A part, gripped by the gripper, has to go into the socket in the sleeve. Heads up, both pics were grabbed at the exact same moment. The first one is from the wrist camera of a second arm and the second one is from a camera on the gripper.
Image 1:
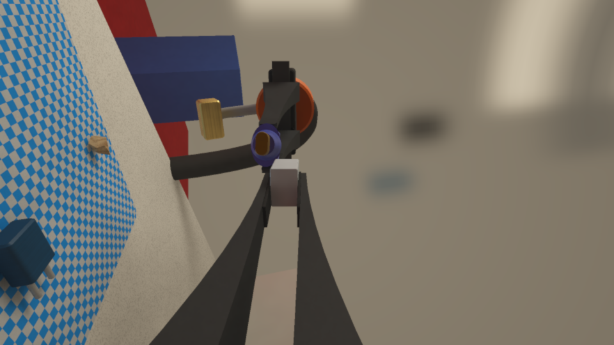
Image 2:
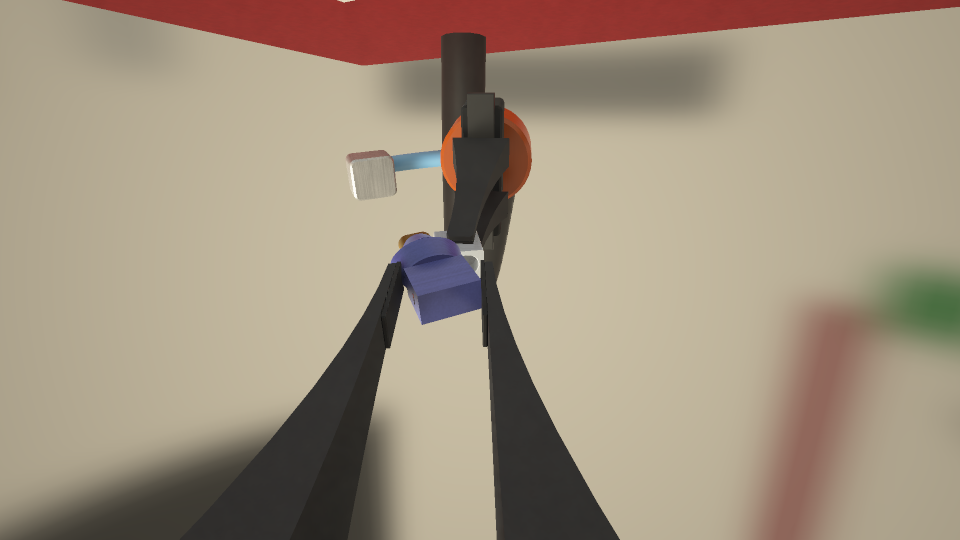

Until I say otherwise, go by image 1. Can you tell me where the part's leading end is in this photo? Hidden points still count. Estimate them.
(261,143)
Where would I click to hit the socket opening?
(287,176)
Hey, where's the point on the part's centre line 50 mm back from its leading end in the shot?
(271,147)
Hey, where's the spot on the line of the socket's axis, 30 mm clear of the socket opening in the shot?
(289,164)
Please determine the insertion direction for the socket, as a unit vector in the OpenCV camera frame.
[0.00, 0.26, -0.96]
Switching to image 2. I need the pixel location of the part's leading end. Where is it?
(414,241)
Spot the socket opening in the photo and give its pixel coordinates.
(460,265)
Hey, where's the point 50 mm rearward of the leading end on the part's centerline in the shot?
(449,299)
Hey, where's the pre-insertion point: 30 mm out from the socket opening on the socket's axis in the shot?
(469,301)
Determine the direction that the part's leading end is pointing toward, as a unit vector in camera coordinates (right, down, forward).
[-0.37, -0.46, 0.81]
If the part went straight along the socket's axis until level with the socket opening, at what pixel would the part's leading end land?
(414,239)
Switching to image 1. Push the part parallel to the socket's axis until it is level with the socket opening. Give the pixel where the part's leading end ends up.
(261,143)
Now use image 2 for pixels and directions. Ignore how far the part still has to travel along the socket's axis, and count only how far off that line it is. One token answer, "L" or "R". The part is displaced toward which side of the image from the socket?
L
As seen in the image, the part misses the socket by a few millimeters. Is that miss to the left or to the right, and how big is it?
To the left, 19 mm
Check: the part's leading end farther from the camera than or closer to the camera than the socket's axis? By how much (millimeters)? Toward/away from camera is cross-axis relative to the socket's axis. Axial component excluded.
Closer, 17 mm
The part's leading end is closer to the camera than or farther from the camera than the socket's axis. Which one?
Closer
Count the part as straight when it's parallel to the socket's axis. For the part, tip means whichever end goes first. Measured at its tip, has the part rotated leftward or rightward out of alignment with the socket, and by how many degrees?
Leftward, 13°
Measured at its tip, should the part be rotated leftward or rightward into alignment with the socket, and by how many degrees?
Rightward, 13°
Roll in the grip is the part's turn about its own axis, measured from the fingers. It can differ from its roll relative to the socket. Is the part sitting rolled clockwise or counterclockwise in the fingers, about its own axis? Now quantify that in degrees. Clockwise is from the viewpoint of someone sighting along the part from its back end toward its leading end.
Counterclockwise, 3°
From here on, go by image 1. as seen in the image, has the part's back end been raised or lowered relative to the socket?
it's been lowered.
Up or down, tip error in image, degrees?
Up 13°
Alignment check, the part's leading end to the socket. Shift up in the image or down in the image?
Down
